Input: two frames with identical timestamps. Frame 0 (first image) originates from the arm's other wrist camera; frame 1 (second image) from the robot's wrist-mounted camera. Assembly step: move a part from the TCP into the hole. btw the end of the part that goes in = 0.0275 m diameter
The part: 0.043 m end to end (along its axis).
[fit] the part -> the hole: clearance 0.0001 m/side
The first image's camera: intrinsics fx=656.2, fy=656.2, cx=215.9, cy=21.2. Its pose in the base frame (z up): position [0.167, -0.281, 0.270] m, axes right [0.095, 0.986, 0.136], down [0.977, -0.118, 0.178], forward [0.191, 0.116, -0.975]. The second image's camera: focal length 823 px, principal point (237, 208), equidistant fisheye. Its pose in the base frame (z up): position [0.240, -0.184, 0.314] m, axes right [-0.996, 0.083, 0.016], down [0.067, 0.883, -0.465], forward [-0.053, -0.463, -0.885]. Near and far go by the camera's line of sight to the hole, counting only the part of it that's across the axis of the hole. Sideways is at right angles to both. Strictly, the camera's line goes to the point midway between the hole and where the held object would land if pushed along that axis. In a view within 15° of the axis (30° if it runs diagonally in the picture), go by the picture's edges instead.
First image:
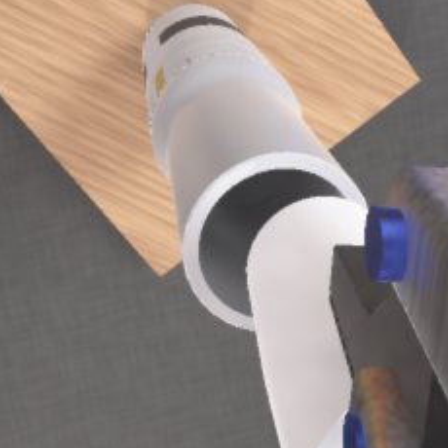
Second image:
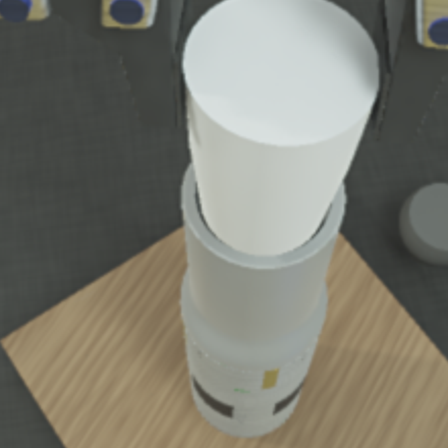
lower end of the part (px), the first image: (318, 266)
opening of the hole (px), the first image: (279, 245)
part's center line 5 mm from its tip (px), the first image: (328, 282)
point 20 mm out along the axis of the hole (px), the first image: (312, 318)
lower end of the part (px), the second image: (262, 199)
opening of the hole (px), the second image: (263, 192)
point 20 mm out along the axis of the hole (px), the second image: (268, 139)
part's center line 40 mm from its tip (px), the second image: (281, 73)
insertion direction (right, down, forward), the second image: [-0.02, 0.47, 0.89]
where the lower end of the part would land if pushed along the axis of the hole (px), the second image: (261, 214)
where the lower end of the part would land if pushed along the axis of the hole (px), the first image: (308, 245)
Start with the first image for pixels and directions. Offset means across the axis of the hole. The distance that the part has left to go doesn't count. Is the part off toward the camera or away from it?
away
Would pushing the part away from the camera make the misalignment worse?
Yes
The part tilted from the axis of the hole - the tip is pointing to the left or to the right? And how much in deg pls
left, 0.7°
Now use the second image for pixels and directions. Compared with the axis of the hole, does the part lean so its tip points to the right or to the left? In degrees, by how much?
left, 1.5°
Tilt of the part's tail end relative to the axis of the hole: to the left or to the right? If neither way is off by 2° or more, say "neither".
neither
